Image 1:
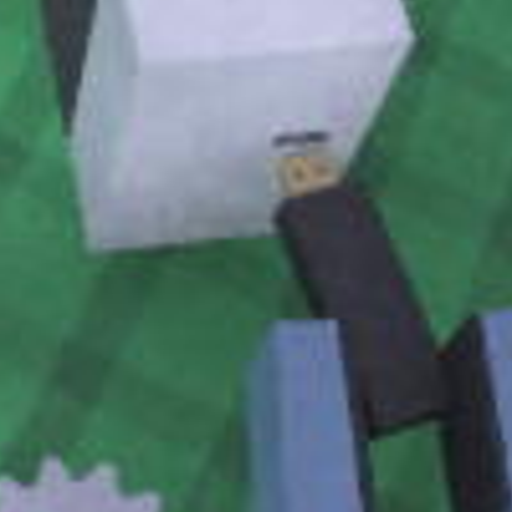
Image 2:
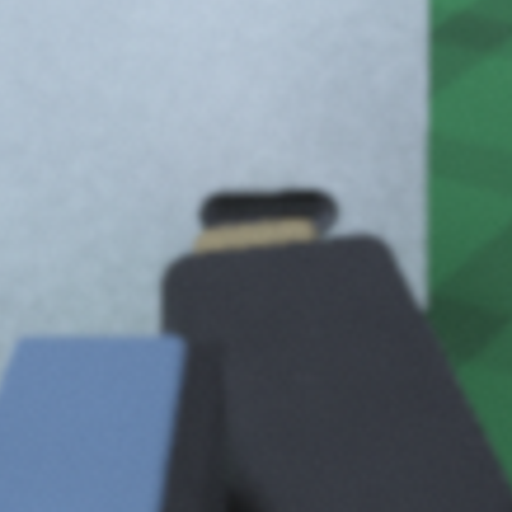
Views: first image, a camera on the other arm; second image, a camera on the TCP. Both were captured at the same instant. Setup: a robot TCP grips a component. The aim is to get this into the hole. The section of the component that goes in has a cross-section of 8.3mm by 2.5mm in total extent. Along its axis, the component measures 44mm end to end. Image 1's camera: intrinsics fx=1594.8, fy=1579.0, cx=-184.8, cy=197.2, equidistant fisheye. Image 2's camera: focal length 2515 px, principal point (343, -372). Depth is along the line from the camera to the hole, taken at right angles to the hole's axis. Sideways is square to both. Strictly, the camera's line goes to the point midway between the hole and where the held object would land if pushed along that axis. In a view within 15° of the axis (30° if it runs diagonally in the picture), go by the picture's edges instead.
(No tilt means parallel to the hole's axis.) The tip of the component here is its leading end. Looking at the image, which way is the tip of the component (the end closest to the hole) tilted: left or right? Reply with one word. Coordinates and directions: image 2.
left

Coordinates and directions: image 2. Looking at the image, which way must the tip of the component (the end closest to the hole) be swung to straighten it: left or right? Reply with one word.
right

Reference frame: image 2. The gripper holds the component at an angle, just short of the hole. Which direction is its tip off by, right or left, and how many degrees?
Left, 9.8 degrees

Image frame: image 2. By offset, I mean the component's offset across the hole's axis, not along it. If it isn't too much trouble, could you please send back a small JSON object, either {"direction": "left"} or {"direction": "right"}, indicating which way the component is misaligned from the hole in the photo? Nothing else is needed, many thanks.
{"direction": "left"}

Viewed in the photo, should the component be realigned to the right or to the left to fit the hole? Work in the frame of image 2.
Right
